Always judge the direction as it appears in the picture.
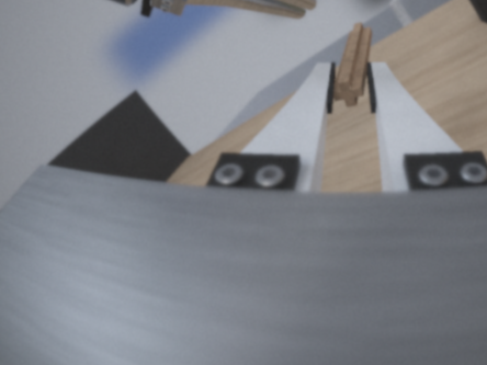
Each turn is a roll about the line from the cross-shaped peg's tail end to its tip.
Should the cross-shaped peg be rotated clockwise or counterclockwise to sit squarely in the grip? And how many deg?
16° clockwise
